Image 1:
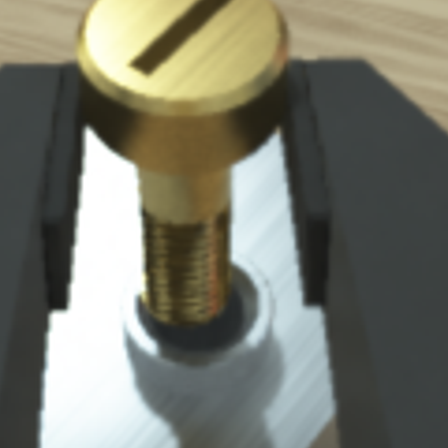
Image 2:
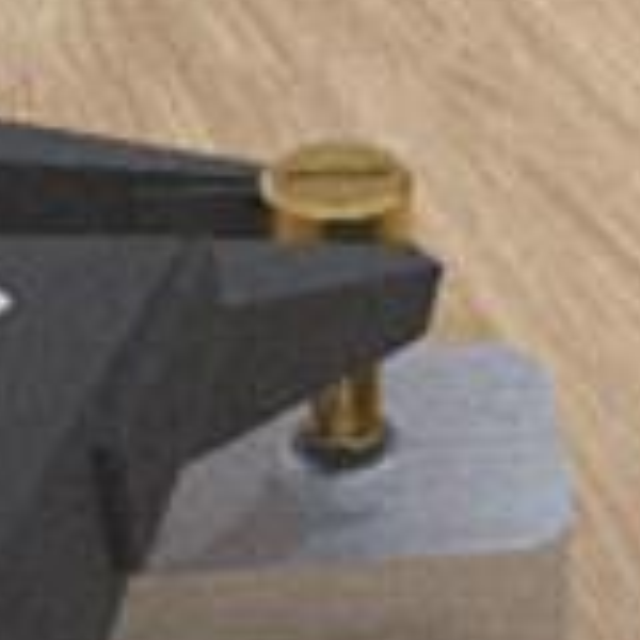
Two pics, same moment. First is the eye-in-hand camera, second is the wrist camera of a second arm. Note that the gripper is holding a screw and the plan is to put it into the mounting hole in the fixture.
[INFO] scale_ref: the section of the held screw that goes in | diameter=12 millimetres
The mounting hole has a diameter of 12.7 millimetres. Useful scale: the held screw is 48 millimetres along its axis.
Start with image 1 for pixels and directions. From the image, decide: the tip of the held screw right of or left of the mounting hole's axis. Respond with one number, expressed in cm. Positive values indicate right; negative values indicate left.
-0.15

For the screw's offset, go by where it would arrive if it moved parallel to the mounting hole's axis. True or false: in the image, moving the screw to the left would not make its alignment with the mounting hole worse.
False

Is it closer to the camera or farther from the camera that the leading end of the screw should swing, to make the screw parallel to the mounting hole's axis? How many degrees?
0°

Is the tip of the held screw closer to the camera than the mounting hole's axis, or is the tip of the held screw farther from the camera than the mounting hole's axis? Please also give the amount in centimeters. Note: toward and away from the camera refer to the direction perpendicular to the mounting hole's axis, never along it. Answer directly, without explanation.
Farther, 0.15 cm
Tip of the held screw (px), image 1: (185, 292)
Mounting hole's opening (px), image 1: (197, 303)
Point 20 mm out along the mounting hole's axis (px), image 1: (196, 208)
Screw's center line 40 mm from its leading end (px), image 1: (183, 80)
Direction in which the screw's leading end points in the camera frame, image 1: [0.00, 0.69, 0.73]
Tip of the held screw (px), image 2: (346, 428)
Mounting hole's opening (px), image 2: (345, 438)
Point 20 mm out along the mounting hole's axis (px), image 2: (340, 336)
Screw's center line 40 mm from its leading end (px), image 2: (338, 217)
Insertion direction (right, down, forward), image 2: [-0.06, 0.85, 0.53]
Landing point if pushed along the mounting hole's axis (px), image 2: (346, 430)
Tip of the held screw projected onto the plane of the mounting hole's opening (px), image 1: (185, 293)
